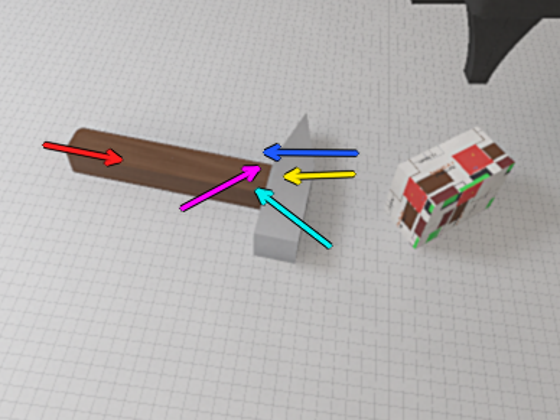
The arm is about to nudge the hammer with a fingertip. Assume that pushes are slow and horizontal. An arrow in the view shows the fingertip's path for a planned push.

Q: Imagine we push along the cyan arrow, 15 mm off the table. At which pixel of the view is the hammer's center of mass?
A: (278, 191)

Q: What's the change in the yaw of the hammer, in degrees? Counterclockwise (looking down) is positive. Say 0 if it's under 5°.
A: -38
